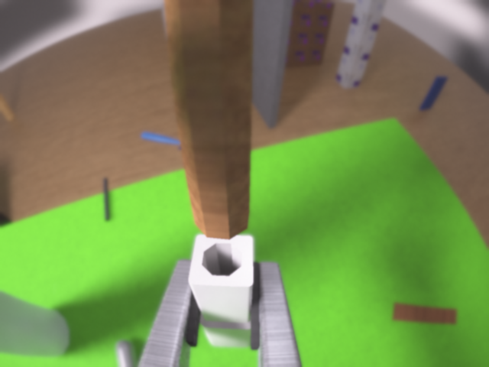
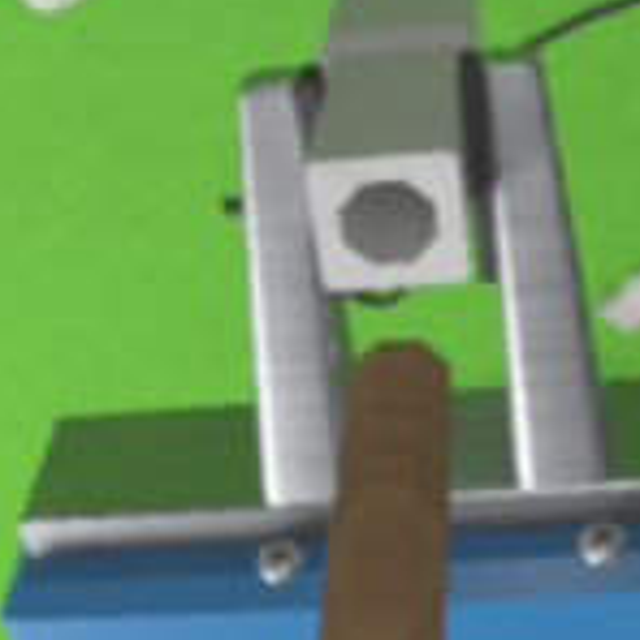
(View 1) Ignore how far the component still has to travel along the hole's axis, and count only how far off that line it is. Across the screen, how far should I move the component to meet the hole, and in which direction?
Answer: 1 mm to the left
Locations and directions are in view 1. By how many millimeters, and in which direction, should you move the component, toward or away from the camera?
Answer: 4 mm away from the camera
